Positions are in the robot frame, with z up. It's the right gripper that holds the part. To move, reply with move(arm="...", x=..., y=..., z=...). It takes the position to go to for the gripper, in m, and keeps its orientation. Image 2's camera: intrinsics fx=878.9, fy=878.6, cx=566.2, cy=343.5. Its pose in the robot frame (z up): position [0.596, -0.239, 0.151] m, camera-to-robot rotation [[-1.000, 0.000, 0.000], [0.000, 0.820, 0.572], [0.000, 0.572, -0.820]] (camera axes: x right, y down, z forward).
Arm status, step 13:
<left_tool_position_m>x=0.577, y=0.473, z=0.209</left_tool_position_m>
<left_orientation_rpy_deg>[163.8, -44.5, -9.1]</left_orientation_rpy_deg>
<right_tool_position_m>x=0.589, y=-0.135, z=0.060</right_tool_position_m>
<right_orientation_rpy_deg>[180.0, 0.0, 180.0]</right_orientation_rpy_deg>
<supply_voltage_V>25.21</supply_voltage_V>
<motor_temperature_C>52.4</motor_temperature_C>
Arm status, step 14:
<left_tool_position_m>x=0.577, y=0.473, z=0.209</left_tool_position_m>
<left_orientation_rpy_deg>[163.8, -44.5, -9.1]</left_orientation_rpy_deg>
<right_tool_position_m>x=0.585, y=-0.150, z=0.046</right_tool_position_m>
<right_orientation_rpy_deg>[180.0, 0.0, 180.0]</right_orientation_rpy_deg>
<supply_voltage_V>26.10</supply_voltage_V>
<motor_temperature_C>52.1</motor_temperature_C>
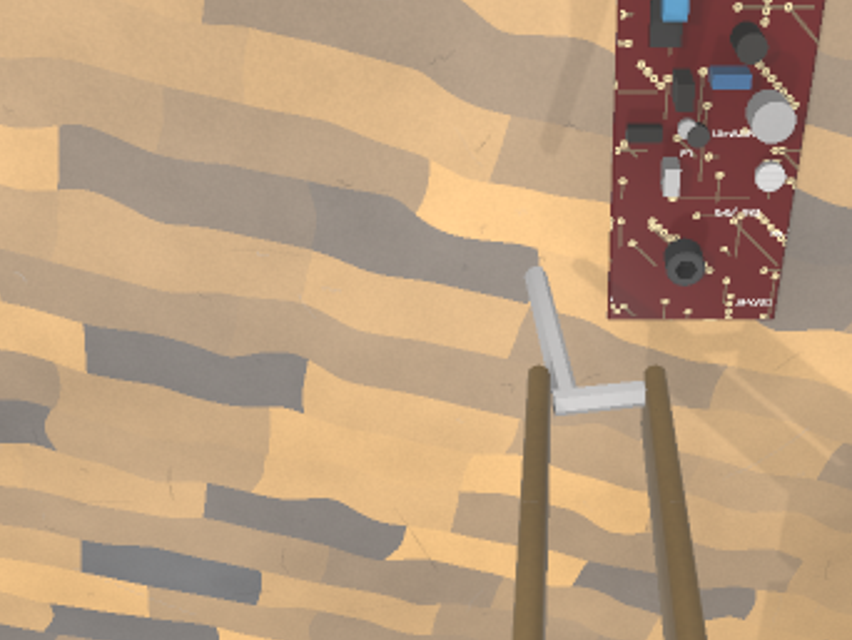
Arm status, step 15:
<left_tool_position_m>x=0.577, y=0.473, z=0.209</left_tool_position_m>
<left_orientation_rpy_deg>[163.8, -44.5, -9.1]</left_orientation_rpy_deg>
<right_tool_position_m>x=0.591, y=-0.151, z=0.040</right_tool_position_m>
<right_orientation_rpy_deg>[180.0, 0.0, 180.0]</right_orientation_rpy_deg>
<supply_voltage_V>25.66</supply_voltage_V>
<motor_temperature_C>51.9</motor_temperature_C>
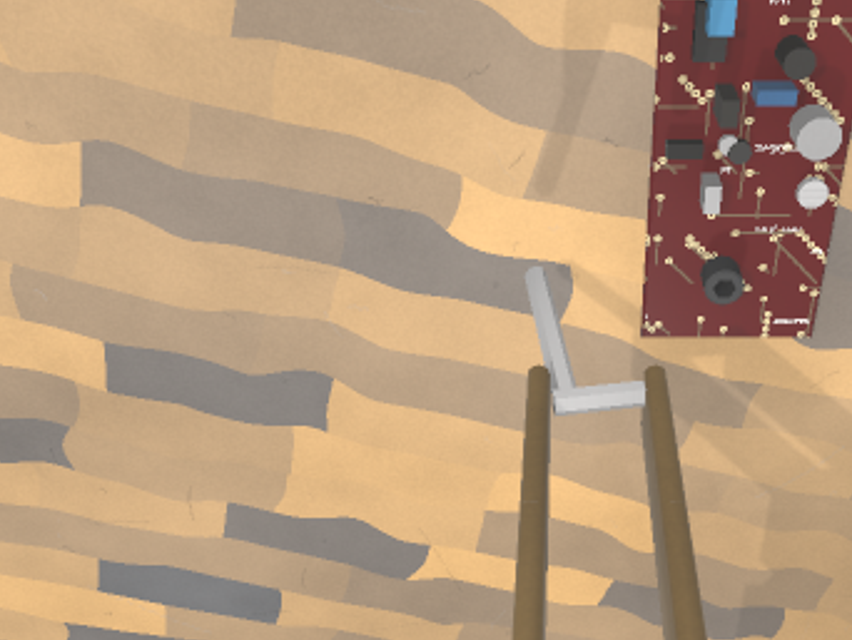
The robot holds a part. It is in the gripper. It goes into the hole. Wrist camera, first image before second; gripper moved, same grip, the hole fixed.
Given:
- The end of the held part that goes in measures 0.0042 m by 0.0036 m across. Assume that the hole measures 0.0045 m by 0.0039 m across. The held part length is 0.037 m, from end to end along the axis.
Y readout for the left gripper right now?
0.473
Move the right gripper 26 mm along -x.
move(arm="right", x=0.565, y=-0.151, z=0.040)
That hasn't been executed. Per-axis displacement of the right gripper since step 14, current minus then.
x=0.006, y=-0.001, z=-0.006
